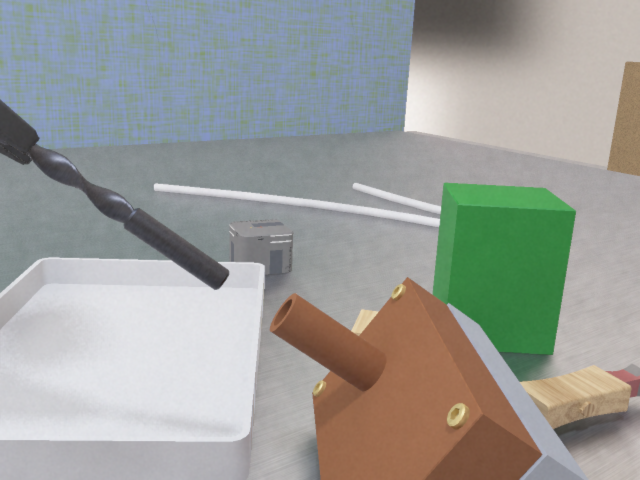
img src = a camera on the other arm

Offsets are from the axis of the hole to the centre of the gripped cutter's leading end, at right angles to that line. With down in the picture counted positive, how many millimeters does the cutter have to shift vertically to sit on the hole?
-2 mm

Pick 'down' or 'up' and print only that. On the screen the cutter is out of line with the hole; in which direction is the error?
down
